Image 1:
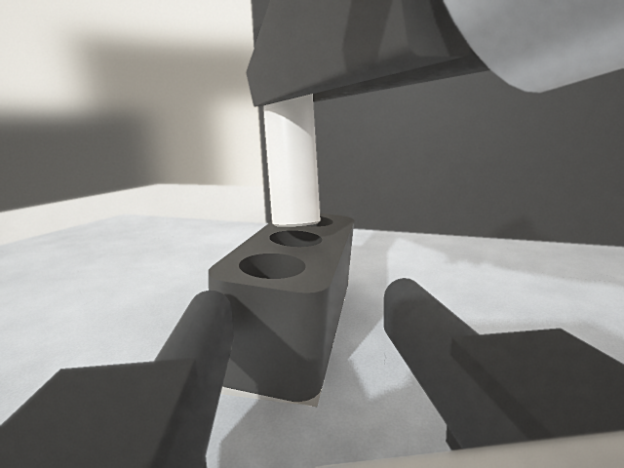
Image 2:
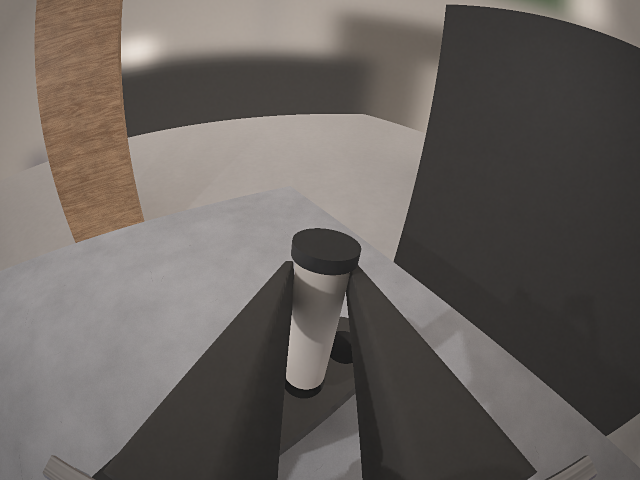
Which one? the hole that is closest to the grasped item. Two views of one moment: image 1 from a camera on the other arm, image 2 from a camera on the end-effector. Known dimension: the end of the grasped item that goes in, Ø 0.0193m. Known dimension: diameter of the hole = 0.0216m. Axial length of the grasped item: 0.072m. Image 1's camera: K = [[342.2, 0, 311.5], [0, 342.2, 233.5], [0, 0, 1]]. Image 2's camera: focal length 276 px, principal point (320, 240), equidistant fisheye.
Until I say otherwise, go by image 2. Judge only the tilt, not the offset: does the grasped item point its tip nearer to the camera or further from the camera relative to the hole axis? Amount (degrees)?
Nearer, 12°
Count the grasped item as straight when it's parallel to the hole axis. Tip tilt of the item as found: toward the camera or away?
As found, the tip is tilted 12° toward the camera.
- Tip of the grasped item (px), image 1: (296, 224)
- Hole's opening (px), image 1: (295, 238)
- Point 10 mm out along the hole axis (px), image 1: (297, 214)
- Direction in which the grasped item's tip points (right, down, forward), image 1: [0.06, 0.99, 0.13]
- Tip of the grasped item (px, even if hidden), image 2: (304, 374)
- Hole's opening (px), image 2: (303, 379)
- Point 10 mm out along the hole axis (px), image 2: (305, 371)
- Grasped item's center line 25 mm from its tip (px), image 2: (310, 340)
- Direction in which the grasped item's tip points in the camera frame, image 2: [-0.14, 0.89, 0.44]
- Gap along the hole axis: 5.9 mm
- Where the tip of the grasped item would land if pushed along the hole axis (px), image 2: (303, 378)
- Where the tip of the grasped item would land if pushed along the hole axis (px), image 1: (295, 238)
